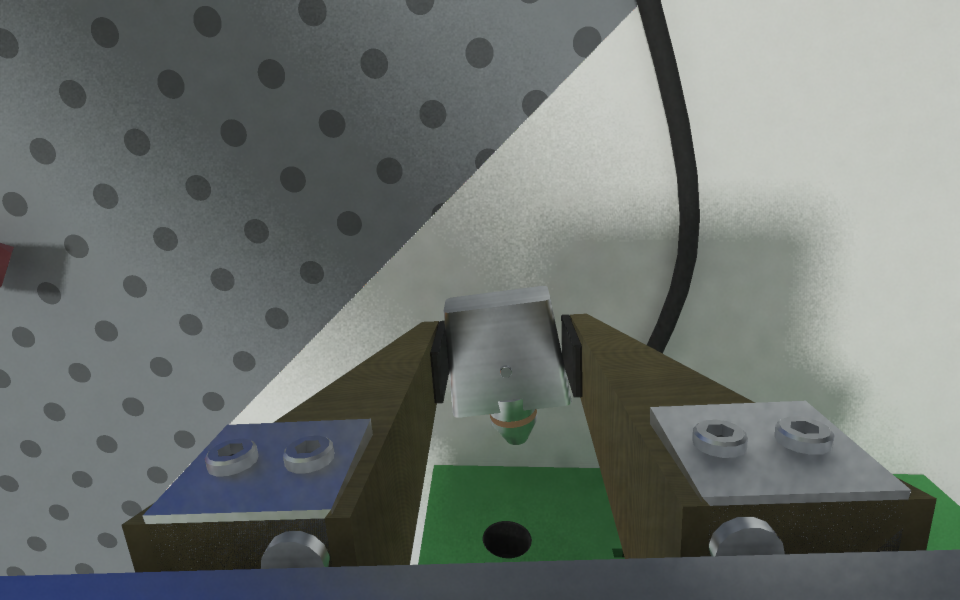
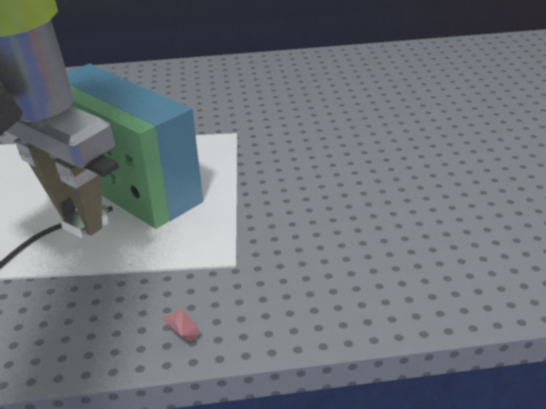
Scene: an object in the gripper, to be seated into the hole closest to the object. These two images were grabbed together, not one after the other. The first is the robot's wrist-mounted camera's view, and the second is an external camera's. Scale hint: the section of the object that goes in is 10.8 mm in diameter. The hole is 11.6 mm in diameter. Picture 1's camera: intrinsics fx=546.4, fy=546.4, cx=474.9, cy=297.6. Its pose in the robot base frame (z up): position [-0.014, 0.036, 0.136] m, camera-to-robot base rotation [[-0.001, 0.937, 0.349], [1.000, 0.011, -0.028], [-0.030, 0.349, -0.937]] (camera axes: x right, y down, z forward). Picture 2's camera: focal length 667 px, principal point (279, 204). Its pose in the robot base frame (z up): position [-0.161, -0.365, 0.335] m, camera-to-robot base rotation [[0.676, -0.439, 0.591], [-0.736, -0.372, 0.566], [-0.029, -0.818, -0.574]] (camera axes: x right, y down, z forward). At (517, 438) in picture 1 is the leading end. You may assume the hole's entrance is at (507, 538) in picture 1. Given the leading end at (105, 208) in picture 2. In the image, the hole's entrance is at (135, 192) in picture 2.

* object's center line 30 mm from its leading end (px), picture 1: (500, 324)
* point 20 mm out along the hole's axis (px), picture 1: (508, 472)
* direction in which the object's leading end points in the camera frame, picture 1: [0.15, 0.91, 0.39]
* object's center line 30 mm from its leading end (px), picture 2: (77, 225)
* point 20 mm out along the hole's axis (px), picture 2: (115, 202)
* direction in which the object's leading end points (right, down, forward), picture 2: [0.56, -0.45, 0.70]
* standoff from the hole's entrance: 28.2 mm
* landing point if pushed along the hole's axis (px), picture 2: (134, 193)
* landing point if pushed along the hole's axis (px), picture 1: (513, 532)

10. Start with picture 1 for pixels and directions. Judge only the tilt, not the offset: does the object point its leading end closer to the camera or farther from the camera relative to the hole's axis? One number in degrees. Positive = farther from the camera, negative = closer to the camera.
+3

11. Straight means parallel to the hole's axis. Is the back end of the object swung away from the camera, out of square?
No

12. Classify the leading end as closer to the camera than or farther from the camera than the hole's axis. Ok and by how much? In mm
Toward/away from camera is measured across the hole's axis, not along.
farther, 2.2 mm

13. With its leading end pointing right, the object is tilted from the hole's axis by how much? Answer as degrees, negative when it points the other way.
+8

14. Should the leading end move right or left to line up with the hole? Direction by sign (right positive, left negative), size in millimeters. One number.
-1.7

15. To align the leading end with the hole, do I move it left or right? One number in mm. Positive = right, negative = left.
-1.7

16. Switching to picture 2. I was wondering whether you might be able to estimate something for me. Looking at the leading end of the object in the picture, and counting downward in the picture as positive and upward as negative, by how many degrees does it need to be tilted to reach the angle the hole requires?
+3°

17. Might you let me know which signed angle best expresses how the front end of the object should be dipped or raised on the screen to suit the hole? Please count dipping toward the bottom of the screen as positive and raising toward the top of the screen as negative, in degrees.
+3°
